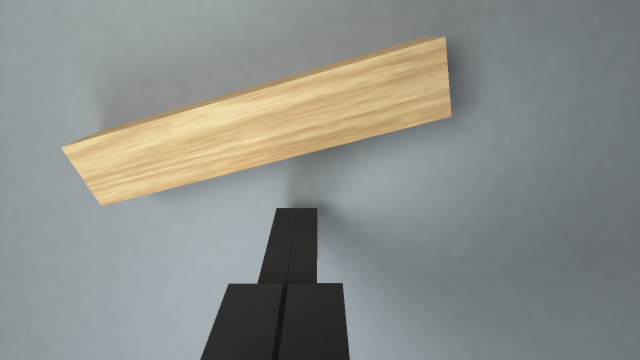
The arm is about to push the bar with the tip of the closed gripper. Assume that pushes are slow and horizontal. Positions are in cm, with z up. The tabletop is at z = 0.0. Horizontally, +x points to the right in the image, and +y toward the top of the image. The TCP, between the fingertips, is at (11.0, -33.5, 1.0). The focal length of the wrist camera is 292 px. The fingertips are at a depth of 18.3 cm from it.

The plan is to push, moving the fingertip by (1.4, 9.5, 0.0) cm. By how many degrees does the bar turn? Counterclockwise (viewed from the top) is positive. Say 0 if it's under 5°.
29
